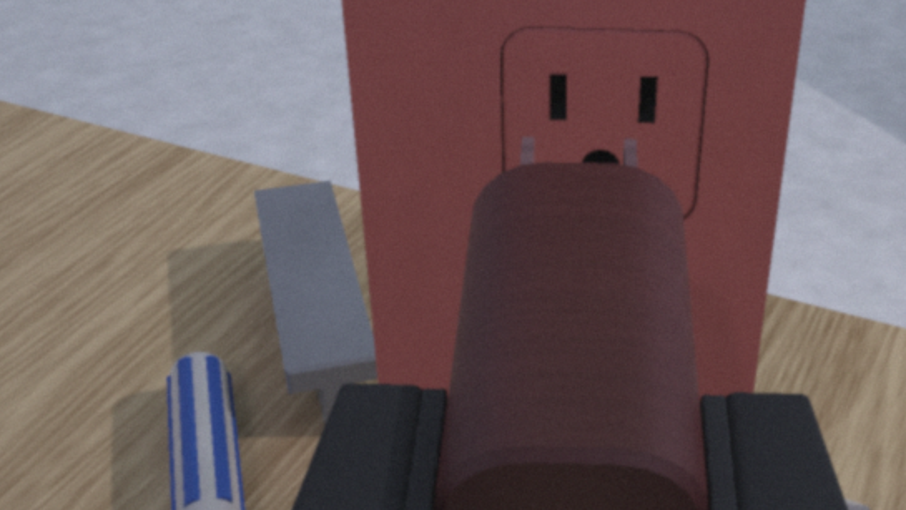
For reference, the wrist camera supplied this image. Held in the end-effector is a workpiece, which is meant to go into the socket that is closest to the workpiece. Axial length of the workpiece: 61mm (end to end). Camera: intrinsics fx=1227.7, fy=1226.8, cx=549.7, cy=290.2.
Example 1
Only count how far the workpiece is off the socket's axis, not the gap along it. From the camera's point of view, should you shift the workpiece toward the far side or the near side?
The far side

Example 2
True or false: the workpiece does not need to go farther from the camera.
False

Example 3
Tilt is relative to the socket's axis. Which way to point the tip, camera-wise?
Away from the camera.

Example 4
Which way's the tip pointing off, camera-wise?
Toward the camera.

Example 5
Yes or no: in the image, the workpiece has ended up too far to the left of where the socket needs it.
Yes

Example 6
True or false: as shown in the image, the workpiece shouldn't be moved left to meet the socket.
True

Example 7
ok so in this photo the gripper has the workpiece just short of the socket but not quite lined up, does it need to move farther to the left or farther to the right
farther to the right
